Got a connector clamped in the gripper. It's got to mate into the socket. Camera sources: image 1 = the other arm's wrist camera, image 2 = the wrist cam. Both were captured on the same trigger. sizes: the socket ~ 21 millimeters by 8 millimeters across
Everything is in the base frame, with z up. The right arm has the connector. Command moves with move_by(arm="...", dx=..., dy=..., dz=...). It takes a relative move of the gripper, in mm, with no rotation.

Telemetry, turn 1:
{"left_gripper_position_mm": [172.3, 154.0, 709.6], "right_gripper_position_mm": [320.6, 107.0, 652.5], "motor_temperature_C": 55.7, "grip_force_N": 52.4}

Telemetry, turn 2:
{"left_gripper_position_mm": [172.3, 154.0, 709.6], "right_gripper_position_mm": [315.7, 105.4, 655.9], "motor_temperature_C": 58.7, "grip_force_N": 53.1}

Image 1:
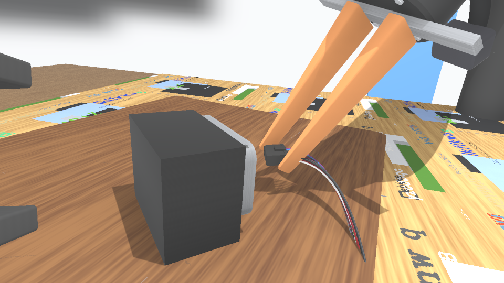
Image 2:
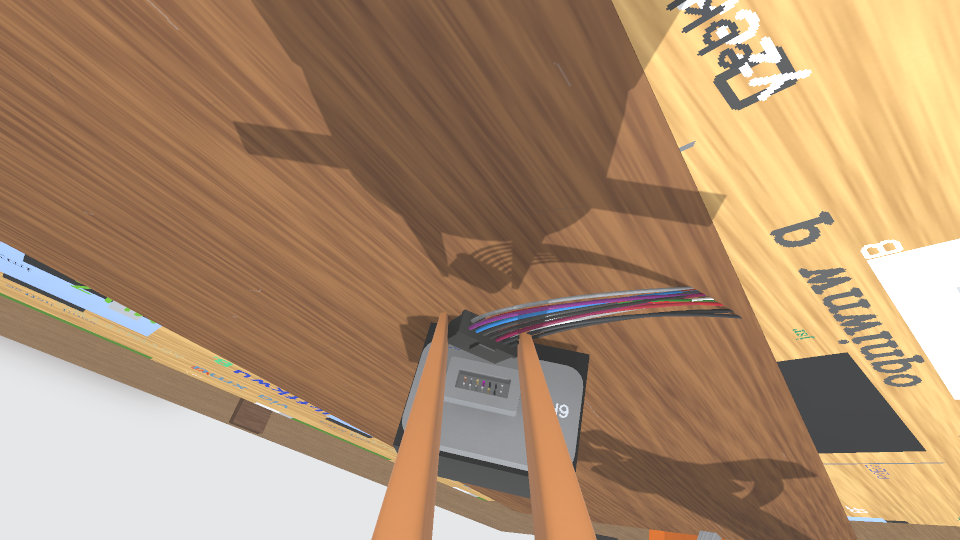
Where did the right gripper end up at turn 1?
[320.6, 107.0, 652.5]
